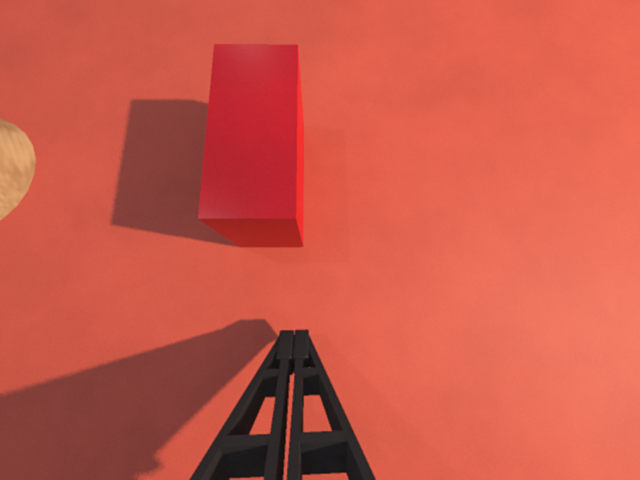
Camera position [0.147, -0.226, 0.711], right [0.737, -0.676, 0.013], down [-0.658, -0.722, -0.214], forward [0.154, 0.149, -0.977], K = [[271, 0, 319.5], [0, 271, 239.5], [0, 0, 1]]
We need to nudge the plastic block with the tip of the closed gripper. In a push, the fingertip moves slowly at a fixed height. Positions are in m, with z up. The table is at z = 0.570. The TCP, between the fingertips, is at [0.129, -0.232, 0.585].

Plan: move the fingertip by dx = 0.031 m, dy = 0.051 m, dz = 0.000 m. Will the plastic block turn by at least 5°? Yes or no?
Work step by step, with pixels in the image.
The push goes from [294, 337] to [274, 211].
In the image, it goes mostly up.
The center of mass is at [265, 160]. Projected to the push's height, it's at [269, 171].
The push's line passes through the center of mass.
Pushing up, through the center of mass, slides it with almost no turn.
Answer: No

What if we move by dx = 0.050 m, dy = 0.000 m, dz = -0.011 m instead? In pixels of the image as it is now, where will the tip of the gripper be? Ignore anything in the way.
[371, 264]

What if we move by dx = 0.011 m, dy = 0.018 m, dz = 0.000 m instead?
[286, 290]

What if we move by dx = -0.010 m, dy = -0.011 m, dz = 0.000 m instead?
[294, 374]

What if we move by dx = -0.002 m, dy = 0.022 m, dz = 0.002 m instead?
[257, 304]
